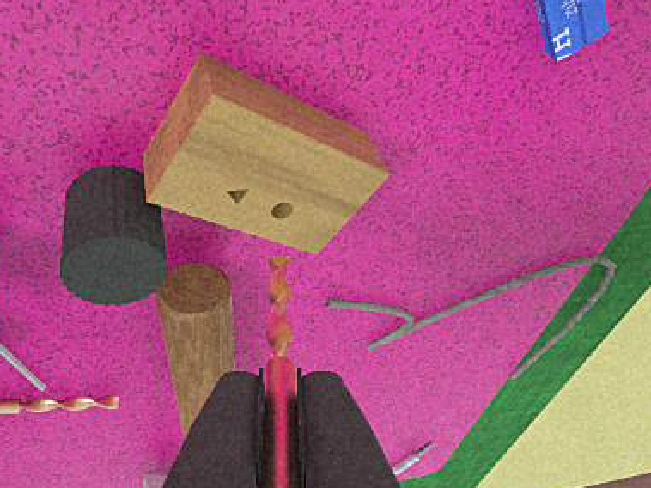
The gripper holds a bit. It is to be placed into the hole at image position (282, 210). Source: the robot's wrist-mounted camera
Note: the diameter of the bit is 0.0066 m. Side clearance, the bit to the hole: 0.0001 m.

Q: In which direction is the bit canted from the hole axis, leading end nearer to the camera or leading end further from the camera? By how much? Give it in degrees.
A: Further, 20°

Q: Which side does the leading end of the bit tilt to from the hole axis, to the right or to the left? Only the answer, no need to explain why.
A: Right

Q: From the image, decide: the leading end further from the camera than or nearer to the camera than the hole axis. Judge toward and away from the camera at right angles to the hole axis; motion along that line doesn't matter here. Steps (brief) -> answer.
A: Leading end at [280, 260], hole at [282, 210]
Gap along the axis ≈ 16.0 mm
Pushed straight in, it lands at [268, 222]
Its miss has a component of 6.5 px further from the camera
Scale that way ≈ 2.27 px/mm
Offset = 6.5 / 2.27 = 2.9 mm
Answer: Further
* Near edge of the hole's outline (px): [279, 203]
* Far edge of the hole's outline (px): [284, 218]
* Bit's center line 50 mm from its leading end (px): [280, 387]
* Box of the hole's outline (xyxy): [271, 202, 293, 219]
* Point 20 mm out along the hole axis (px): [298, 258]
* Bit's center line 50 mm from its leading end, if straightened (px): [330, 423]
